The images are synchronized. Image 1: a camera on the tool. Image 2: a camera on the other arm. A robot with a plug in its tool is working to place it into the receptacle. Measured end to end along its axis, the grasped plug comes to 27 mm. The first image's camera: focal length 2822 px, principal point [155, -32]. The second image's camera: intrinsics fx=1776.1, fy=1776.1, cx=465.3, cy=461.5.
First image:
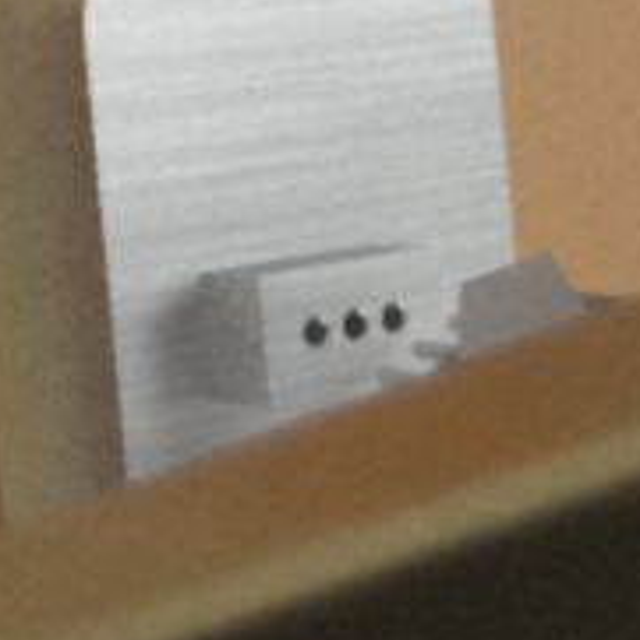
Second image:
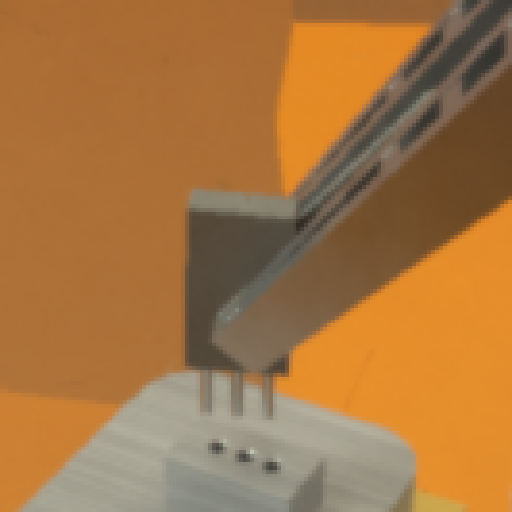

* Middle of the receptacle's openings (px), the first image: [356, 325]
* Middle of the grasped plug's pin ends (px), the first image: [419, 349]
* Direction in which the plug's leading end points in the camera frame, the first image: [-0.58, 0.02, 0.81]
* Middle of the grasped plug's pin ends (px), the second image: [236, 413]
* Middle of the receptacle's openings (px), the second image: [244, 456]
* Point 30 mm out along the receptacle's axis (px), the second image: [248, 230]
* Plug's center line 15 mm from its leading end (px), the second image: [240, 301]
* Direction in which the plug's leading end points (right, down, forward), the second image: [-0.11, 0.80, 0.59]
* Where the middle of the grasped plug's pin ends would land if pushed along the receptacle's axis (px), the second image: [236, 441]
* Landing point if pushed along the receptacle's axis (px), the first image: [382, 347]
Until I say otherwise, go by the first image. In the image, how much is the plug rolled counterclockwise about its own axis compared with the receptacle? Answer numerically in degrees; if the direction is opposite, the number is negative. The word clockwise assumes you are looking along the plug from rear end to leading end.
22
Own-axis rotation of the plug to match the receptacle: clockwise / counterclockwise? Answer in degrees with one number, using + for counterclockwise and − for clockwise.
-22
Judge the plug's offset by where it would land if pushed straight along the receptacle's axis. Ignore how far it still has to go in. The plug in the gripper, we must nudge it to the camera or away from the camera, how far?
To the camera, 2 mm.
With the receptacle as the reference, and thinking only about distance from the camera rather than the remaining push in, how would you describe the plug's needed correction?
Closer to the camera
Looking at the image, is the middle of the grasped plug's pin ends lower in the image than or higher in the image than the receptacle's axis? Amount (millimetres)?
1 mm lower
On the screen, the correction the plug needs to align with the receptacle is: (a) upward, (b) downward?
(a) upward
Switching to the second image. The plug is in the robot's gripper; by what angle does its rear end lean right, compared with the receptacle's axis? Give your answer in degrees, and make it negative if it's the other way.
1
